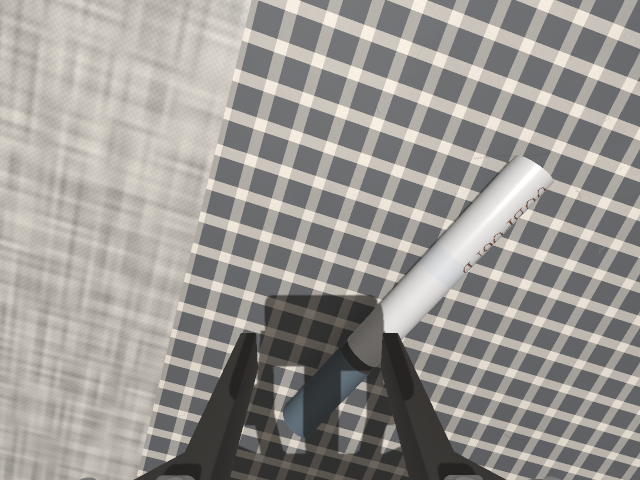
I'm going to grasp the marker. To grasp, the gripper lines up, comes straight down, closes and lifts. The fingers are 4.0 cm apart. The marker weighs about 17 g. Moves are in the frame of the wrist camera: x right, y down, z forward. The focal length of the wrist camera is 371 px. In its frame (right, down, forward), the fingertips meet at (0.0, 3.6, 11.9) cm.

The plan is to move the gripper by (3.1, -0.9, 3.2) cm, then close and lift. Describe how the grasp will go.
It's held firmly, and lifts cleanly.

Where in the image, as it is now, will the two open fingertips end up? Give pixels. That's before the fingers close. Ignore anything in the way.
(347, 306) and (445, 306)
